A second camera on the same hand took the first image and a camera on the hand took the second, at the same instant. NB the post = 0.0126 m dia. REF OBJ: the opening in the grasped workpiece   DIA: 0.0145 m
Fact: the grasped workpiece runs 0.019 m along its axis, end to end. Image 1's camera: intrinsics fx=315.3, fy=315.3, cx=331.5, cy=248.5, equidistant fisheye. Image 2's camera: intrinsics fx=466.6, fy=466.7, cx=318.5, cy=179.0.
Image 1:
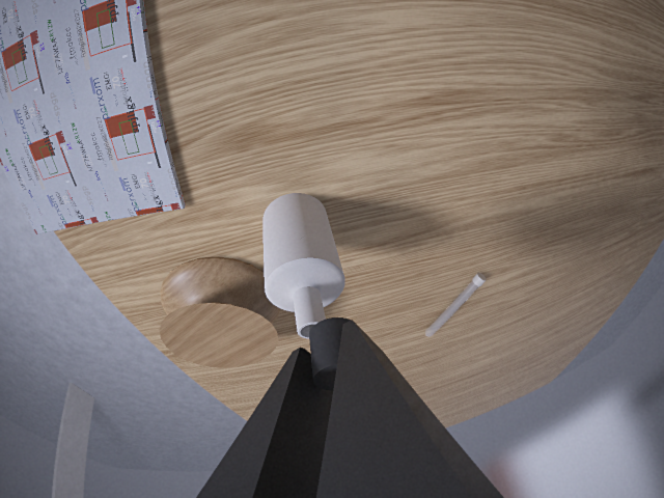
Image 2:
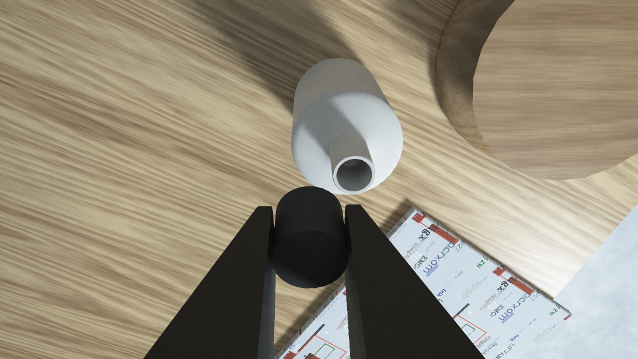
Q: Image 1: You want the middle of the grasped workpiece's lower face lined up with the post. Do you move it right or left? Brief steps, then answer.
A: Leading end at (334, 332), post at (312, 331)
Gap along the axis ≈ 10.4 mm
Pushed straight on, it lands at (329, 310)
Its miss has a component of 20.0 px right
Scale that way ≈ 2.51 px/mm
Offset = 20.0 / 2.51 = 8.0 mm
So: left
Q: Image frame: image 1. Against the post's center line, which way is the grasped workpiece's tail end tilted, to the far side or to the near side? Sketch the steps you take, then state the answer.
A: Leading end at (334, 332)
10 mm back along its center line: (337, 355)
If it were straight, that would be at (339, 356)
The difference has a component of 1.2 px to the near side
At about 1.31 px/mm, that's 1.2 / 1.31 = 0.9 mm
Its tail end leans asin(0.9 / 10) = 5° that way, so its leading end points to the far side
So: near side
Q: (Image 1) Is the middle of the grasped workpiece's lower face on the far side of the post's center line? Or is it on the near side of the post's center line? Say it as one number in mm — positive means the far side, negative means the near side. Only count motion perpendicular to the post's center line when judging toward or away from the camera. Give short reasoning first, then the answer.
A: Image 1: leading end at (334, 332), post at (312, 331)
Image 2: leading end at (309, 213), post at (354, 175)
Let g be the gap along the axis, d the offset away from image 1's camera, and s the offset to the right in image 1
s ≈ 8.0 mm
In image 1 it looks 2.0 mm out along the axis: 0.84 g + 0.54 d - 0.02 s = 2.0
In image 2 it looks 7.4 mm out along the axis: 0.43 g - 0.64 d - 0.63 s = 7.4
Solving: g = 10.5 mm, d = -12.4 mm
So: -12.4
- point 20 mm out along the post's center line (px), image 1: (320, 374)
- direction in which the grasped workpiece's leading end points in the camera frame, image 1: [-0.12, -0.60, 0.79]
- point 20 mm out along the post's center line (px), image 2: (362, 209)
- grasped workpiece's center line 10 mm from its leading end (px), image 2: (309, 236)
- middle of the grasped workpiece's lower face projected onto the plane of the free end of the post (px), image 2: (308, 196)
